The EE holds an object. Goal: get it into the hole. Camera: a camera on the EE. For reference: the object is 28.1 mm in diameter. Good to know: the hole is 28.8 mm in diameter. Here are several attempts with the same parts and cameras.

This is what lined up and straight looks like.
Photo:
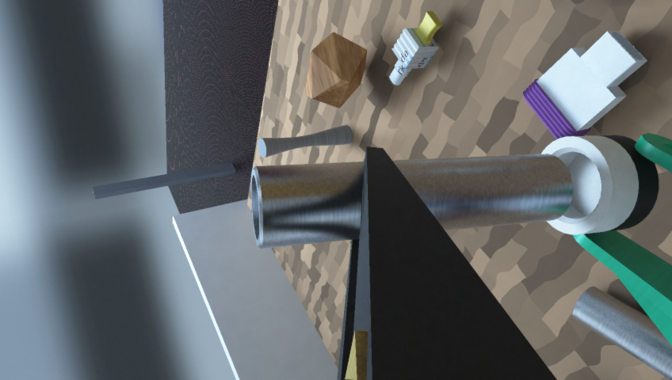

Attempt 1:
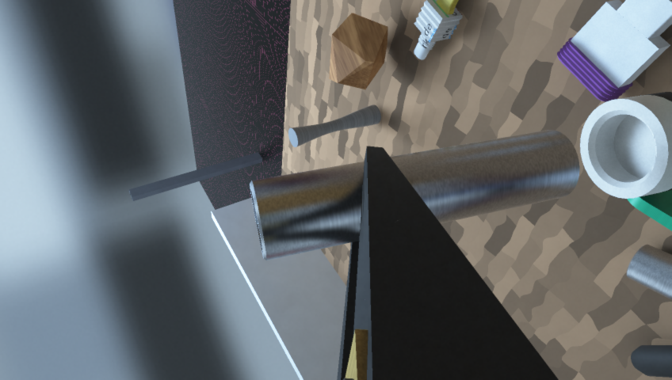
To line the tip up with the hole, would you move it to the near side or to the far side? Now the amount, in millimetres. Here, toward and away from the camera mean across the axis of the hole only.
near side, 2 mm

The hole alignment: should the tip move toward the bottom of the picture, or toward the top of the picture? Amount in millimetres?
up, 1 mm

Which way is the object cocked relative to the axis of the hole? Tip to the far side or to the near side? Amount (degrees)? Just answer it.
0°

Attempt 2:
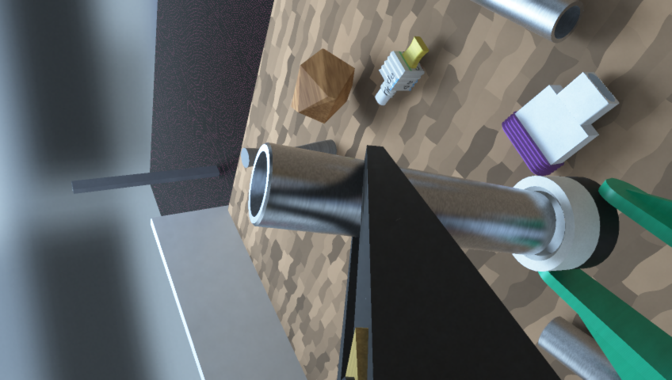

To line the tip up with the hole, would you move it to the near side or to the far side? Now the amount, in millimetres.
0 mm

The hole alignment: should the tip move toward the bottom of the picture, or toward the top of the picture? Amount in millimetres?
0 mm

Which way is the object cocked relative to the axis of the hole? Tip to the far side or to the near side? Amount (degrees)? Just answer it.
far side, 5°

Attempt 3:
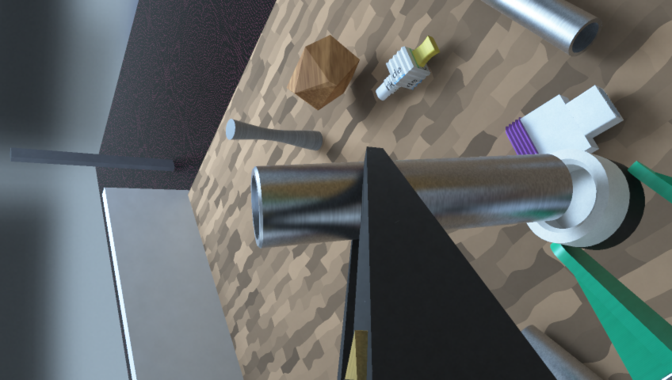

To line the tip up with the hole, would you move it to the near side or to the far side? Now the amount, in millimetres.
far side, 2 mm

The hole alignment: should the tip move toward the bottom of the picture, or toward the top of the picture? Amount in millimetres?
down, 2 mm

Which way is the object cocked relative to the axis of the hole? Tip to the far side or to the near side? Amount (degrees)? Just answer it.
near side, 5°

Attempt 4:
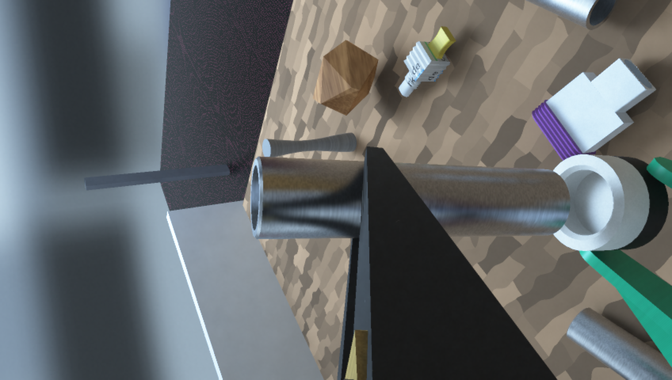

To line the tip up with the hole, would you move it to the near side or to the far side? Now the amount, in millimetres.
0 mm

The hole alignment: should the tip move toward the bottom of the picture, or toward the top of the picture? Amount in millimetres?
0 mm

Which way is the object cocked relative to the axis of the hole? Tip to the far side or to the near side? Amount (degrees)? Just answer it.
0°

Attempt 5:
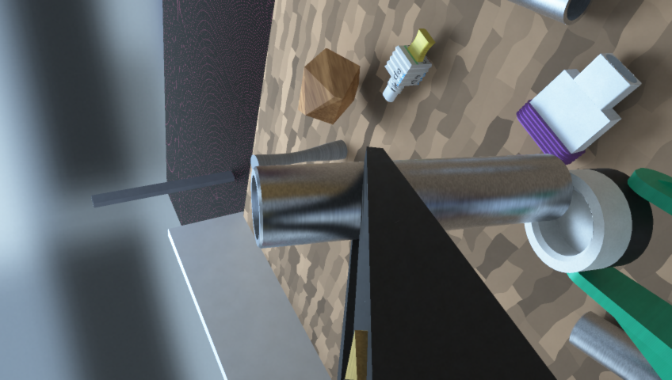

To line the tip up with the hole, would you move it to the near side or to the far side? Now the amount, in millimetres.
near side, 3 mm

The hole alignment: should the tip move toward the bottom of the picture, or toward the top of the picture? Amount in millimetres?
down, 15 mm

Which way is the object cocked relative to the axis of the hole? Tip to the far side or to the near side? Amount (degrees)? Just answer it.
0°

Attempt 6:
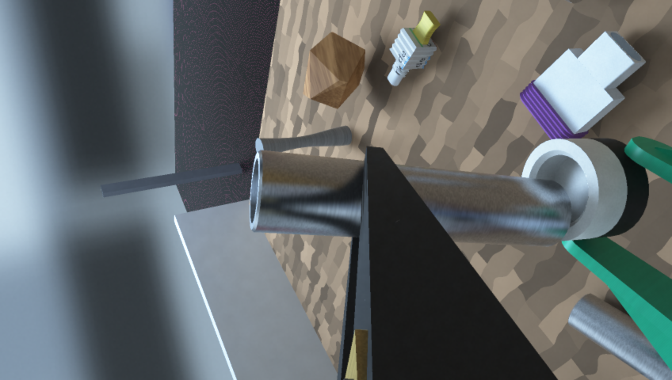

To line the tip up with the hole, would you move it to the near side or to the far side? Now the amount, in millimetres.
near side, 5 mm

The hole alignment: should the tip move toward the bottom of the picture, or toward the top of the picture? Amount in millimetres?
up, 9 mm

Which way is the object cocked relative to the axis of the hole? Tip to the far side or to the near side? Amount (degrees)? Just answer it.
far side, 2°
